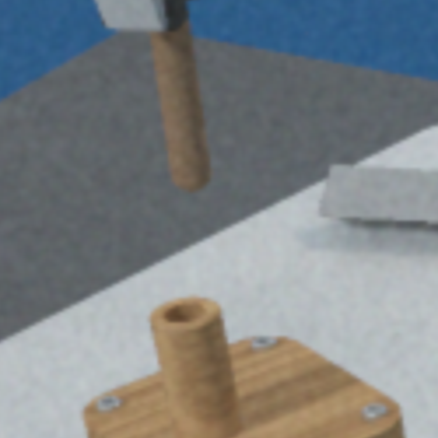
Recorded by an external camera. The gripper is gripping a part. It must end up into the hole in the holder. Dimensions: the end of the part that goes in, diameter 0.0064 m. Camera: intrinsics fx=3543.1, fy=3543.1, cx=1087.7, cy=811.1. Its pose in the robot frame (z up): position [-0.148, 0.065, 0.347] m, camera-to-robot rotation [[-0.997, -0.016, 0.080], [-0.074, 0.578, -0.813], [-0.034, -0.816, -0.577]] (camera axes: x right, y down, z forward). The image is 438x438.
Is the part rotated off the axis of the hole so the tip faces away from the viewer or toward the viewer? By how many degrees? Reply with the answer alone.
2° toward

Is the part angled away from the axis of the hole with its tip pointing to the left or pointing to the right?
left

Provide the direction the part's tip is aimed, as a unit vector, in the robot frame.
[0.03, 0.05, -1.00]

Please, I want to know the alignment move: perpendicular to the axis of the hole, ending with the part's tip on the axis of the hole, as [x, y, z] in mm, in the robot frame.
[5.1, 0.9, 0.0]

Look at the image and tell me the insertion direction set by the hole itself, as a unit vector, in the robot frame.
[0.00, 0.00, -1.00]

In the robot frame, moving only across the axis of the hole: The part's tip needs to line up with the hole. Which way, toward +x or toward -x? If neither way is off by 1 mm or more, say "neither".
+x

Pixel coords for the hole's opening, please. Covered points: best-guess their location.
(185,312)

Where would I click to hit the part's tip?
(193,190)

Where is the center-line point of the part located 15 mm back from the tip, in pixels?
(180,101)

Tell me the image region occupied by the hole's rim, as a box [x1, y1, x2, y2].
[162, 302, 207, 322]

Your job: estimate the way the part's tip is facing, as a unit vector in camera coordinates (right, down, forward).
[0.00, 0.85, 0.53]

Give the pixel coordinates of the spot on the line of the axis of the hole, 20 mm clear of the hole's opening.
(162,200)

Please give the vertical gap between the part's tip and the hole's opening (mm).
21

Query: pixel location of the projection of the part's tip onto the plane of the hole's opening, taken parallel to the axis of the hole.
(217,309)

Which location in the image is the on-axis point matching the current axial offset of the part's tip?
(160,192)
